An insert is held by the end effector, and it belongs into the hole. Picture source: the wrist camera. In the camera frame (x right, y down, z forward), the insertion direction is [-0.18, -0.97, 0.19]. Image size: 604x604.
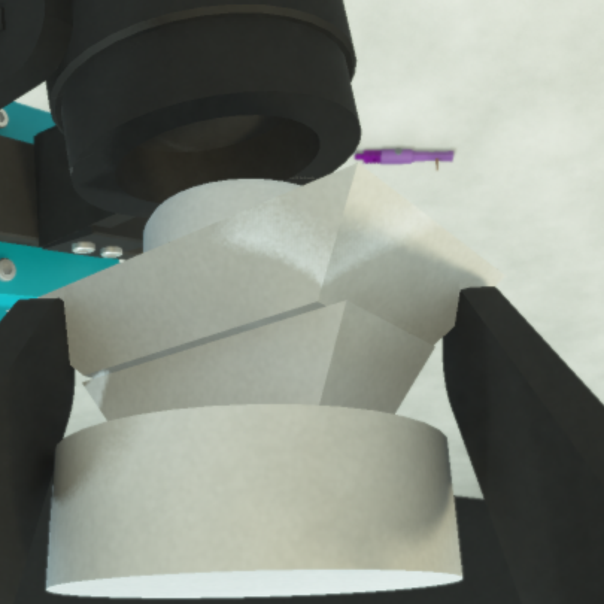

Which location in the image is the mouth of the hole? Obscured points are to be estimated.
[218, 164]

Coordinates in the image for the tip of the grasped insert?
[247, 230]

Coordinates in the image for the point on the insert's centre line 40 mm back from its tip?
[254, 544]

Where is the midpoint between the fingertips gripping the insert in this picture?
[258, 330]

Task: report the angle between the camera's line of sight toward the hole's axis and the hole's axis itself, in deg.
67.4 degrees

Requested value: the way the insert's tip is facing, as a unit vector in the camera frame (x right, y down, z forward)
[-0.03, -0.94, 0.35]

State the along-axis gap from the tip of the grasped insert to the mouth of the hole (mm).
13.2 mm

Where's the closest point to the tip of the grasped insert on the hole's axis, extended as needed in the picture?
[234, 251]

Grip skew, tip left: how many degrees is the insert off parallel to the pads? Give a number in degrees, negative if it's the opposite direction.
0.0

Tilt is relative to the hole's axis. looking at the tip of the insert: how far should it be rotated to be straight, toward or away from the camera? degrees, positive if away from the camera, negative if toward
-10.1°

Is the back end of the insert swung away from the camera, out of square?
No

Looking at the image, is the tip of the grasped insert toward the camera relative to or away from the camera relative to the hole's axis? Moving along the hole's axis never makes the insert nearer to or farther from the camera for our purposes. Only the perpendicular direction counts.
Toward

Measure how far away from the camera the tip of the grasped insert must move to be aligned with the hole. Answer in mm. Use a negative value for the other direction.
8.6

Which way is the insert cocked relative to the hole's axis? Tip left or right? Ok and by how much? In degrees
Right, 8.6 degrees

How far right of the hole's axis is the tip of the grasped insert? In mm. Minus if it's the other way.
2.2

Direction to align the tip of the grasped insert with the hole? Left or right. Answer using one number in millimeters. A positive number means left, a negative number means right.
2.2

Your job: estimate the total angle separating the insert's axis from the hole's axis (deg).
13.2 degrees
